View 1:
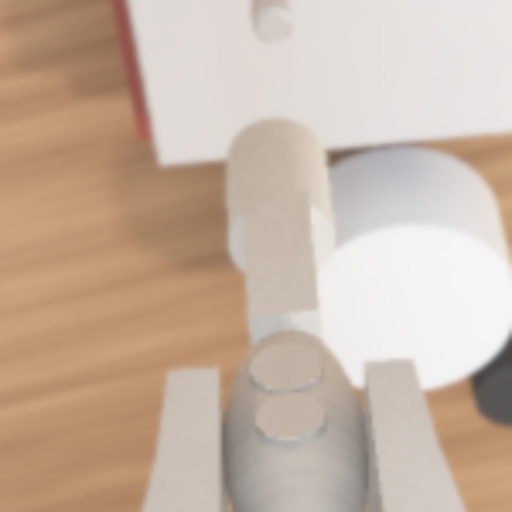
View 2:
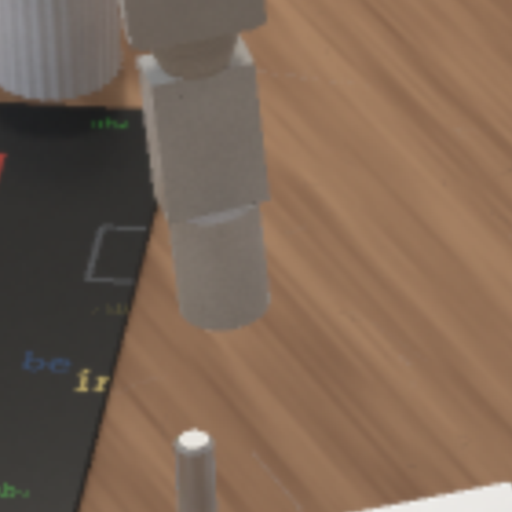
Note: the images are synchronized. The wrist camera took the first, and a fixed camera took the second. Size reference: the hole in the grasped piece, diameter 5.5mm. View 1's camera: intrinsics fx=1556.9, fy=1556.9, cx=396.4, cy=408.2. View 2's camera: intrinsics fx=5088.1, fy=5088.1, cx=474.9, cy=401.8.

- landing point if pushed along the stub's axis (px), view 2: [230, 436]
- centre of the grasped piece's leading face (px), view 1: [276, 159]
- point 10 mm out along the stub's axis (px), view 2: [190, 378]
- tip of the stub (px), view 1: [272, 27]
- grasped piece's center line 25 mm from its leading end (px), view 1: [284, 284]
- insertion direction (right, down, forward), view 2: [0.01, 0.81, 0.59]
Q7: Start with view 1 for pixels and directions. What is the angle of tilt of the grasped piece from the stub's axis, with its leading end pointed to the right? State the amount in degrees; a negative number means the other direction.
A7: 0
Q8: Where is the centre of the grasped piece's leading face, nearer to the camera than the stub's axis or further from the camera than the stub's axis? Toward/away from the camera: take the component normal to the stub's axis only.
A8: further
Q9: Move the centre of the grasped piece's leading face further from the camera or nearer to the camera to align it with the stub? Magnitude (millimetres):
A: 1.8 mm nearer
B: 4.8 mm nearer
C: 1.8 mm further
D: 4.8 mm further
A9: B
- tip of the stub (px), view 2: [193, 439]
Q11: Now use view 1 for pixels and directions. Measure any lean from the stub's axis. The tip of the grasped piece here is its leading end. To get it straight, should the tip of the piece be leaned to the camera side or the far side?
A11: Lean it 4° to the camera side.
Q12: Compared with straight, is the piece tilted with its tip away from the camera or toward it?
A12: It's tilted with its tip away from the camera.
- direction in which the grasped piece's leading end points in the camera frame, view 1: [-0.09, -0.67, 0.74]
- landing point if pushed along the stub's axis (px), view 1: [268, 60]
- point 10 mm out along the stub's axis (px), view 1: [276, 71]
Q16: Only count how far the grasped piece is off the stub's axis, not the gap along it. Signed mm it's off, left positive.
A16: 0.9 mm
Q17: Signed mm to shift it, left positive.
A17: -0.9 mm
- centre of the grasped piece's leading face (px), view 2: [225, 304]
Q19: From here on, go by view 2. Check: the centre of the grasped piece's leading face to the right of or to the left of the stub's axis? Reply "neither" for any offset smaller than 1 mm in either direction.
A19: right
